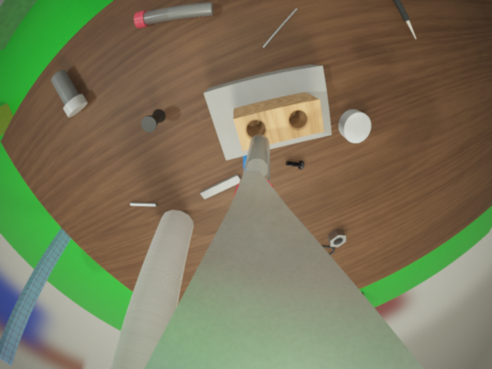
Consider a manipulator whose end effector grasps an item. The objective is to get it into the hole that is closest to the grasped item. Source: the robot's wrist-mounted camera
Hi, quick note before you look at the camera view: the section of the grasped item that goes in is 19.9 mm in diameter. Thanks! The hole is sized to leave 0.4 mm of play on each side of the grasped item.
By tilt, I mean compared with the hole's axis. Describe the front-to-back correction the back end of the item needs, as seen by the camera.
Leaning away from the camera
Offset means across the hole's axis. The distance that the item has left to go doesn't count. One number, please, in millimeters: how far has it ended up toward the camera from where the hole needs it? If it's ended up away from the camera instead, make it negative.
-11 mm
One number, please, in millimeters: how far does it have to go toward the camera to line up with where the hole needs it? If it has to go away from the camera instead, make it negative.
+11 mm
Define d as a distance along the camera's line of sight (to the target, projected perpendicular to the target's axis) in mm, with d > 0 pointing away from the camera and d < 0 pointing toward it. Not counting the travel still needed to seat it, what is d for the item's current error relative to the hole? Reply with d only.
11
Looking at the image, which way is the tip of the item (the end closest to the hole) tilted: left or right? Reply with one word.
right
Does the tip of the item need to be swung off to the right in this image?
No.
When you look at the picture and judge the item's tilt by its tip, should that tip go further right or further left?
The tip should go further left.
